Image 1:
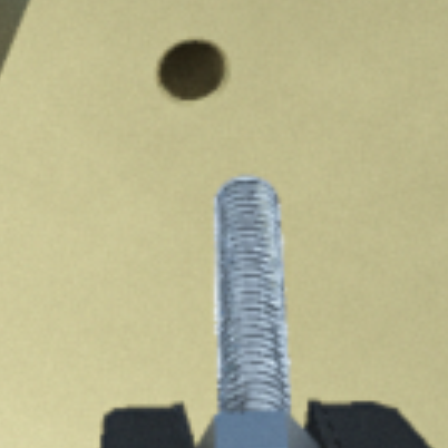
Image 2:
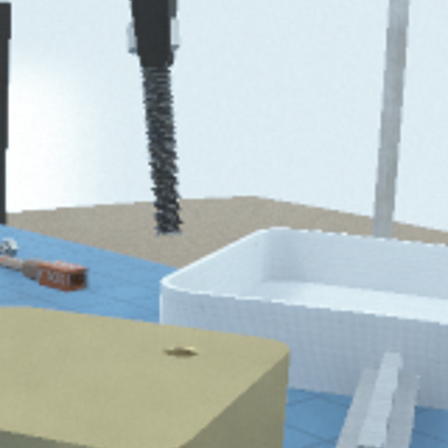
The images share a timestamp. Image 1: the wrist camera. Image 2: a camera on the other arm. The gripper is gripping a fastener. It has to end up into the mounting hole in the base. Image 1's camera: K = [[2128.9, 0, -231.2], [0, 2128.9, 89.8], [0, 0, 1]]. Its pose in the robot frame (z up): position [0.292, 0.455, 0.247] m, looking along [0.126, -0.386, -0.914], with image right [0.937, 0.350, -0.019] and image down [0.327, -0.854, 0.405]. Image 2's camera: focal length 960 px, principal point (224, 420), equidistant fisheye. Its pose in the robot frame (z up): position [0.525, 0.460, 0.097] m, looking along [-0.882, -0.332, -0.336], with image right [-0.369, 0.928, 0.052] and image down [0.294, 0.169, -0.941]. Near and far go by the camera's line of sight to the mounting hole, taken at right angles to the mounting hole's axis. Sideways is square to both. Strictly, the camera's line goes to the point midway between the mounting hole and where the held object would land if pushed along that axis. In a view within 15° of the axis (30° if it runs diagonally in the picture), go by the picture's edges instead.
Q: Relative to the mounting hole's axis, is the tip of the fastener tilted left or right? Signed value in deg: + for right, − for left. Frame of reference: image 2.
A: 7
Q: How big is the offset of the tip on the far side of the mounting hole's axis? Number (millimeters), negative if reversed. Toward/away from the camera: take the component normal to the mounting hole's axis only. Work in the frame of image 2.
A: -1.3
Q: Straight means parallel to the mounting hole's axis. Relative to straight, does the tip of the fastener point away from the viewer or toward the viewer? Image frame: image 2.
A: toward
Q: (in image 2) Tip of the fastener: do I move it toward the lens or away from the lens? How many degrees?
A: Away from the lens, 9°
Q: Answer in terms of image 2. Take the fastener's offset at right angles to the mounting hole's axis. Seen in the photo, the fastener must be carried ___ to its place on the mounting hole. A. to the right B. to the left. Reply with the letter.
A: A
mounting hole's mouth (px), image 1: (193, 72)
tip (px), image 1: (246, 200)
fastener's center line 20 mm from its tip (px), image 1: (251, 332)
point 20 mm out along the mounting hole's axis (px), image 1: (227, 157)
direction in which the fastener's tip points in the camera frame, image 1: [0.17, -0.52, 0.84]
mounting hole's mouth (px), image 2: (180, 351)
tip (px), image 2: (169, 236)
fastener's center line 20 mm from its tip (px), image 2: (160, 131)
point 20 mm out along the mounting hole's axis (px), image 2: (185, 250)
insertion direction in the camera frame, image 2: [-0.05, 0.94, 0.34]
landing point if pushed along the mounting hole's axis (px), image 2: (165, 352)
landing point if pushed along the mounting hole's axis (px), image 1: (205, 99)
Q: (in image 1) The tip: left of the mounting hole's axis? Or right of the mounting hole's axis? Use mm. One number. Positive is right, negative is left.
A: 0.1
